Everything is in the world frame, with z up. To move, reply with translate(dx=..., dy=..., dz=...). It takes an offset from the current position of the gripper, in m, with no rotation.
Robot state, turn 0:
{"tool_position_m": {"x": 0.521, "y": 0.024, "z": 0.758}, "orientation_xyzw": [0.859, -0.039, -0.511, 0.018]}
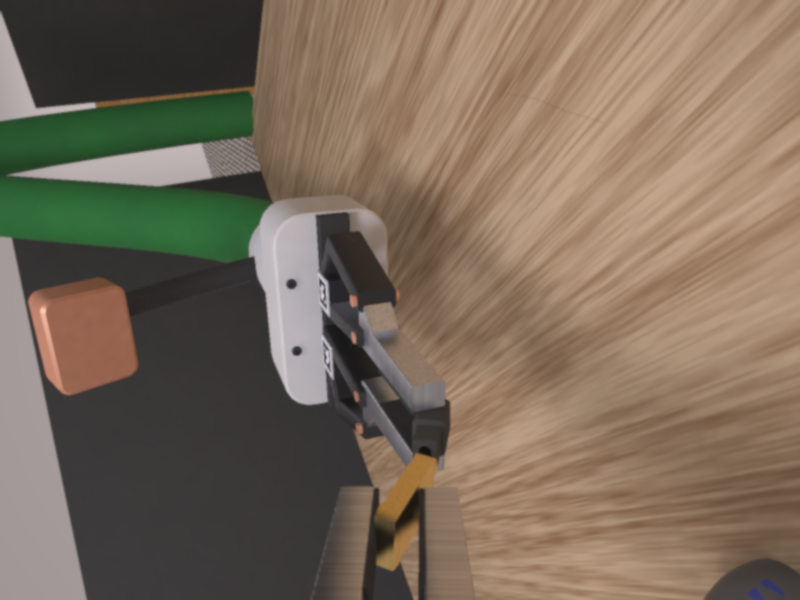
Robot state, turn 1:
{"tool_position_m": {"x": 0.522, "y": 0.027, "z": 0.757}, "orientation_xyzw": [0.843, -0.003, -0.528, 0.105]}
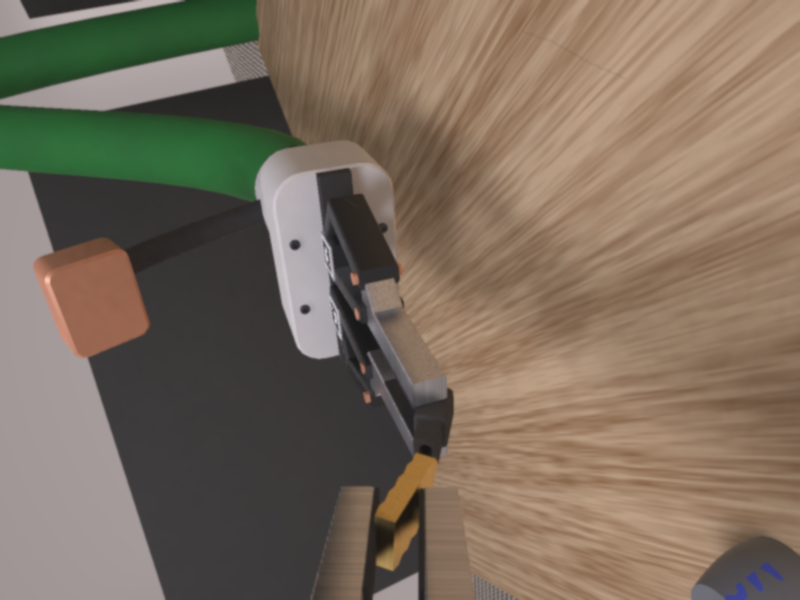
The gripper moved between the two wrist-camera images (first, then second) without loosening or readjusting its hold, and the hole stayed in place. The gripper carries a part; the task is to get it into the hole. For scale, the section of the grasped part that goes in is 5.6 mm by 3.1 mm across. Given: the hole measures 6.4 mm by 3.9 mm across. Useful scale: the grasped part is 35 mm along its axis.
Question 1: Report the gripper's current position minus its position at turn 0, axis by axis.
{"x": 0.001, "y": 0.003, "z": -0.001}
